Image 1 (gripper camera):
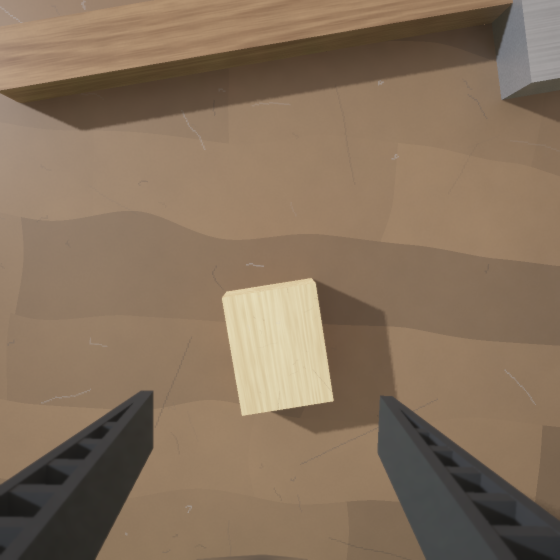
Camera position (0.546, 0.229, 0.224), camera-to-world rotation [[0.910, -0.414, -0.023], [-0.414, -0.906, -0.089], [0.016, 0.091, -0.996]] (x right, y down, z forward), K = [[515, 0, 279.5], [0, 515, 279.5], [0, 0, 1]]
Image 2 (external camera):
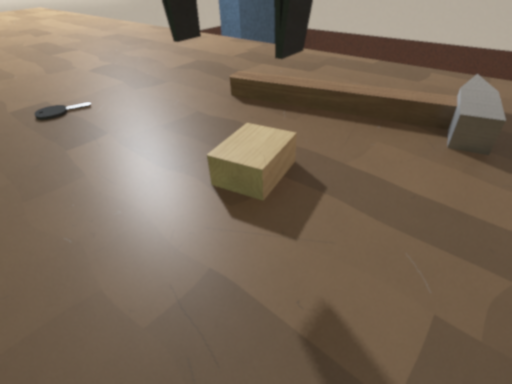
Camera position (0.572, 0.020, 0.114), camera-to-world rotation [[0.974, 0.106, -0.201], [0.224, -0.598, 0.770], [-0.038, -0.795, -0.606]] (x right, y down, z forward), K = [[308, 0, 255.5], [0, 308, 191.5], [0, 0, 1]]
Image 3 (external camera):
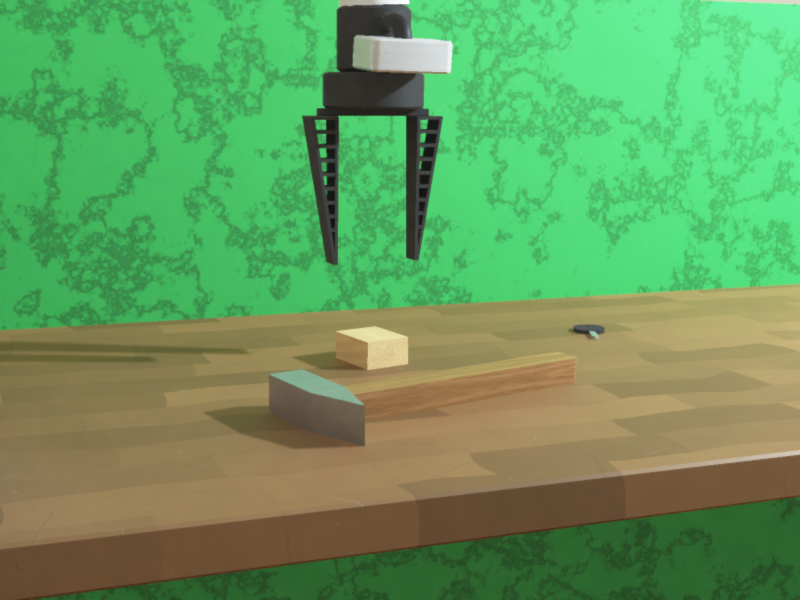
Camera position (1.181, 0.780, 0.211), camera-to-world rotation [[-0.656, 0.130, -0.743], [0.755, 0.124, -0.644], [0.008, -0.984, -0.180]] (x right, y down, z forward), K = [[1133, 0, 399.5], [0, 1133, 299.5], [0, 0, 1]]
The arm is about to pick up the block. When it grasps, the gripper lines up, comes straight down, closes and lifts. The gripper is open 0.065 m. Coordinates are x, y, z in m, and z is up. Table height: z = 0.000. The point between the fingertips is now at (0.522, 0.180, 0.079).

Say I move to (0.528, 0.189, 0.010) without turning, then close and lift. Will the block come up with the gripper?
Yes.

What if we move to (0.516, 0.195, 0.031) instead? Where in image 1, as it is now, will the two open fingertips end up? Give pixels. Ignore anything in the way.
(151, 345) and (323, 349)

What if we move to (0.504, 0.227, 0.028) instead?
(87, 279) and (259, 283)
